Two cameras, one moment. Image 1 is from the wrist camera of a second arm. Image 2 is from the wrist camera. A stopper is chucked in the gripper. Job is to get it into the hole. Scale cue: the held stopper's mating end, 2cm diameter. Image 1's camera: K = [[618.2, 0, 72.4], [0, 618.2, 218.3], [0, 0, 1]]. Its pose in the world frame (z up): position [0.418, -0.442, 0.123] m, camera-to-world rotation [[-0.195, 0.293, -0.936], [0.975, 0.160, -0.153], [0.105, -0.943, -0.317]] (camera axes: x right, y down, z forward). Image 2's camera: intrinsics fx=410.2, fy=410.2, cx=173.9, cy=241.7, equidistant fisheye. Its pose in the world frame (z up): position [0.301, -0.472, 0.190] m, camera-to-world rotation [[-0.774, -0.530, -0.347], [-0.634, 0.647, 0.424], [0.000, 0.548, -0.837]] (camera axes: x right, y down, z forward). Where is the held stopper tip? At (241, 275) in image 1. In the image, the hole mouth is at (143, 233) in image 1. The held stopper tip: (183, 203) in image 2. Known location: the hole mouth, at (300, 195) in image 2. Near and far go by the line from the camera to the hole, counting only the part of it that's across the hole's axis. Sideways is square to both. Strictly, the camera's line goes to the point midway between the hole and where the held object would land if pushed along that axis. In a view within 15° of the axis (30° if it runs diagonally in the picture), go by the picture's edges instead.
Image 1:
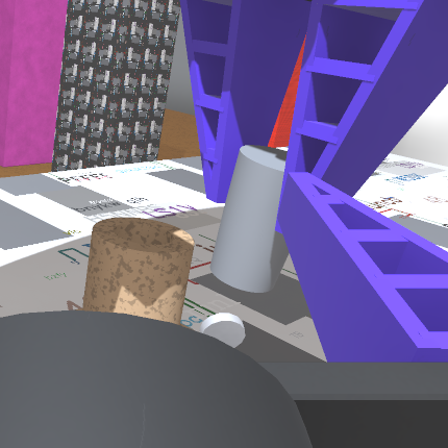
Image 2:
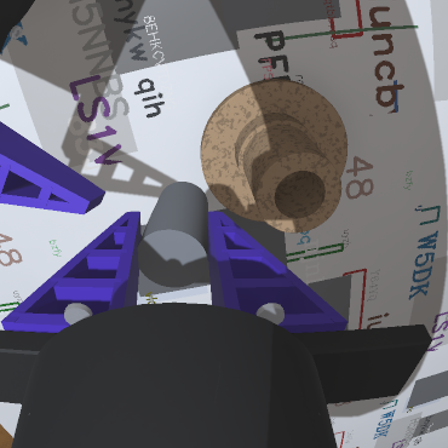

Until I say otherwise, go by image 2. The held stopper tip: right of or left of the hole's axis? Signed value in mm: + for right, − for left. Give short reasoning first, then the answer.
Leading end at (183, 203), hole at (300, 195)
Gap along the axis ≈ 4.2 mm
Pushed straight in, it lands at (183, 198)
Its miss has a component of 113.1 px left
Scale that way ≈ 2.67 px/mm
Offset = 113.1 / 2.67 = 42.4 mm
Final answer: -42.4
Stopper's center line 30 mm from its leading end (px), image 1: (276, 174)
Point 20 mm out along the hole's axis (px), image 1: (152, 176)
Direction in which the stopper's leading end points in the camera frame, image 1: [-0.18, 0.90, 0.40]
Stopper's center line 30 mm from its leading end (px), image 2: (173, 252)
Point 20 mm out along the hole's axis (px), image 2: (315, 221)
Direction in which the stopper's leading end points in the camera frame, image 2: [0.12, -0.56, 0.82]
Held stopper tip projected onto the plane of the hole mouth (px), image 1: (238, 289)
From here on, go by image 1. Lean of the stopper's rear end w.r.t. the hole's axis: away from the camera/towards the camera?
Towards
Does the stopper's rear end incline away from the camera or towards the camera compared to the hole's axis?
Towards
